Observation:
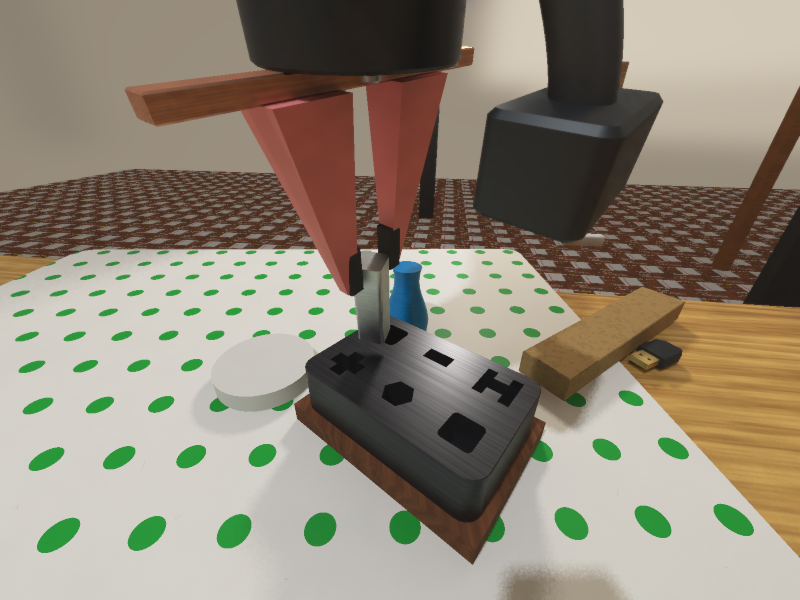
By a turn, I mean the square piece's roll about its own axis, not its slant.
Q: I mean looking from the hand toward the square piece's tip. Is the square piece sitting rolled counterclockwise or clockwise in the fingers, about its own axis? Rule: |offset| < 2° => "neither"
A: Counterclockwise
